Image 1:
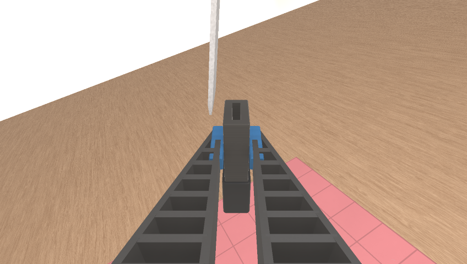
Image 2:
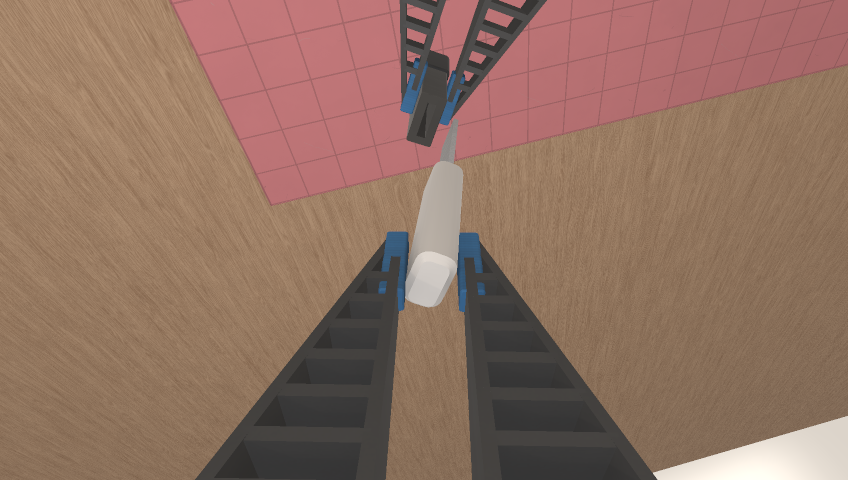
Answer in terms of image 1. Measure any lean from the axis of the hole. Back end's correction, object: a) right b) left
b
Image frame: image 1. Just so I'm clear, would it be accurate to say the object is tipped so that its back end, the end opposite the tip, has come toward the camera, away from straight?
Yes
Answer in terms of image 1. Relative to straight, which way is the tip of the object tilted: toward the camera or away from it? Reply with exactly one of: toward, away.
away
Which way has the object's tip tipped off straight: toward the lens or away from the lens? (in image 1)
Away from the lens, by 4.5°.
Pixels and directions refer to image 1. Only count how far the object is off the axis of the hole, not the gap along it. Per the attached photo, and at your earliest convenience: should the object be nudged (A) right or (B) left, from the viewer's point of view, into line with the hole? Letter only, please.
A
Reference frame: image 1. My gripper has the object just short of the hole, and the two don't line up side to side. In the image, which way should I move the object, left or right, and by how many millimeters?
Right, 13 mm
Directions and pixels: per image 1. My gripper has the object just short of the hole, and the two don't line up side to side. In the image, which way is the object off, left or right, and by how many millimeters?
Left, 13 mm
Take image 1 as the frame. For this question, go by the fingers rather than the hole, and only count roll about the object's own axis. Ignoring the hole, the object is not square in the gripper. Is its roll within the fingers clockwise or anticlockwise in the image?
Clockwise
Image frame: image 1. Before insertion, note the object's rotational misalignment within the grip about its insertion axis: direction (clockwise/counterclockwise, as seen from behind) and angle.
Clockwise, 19.4°
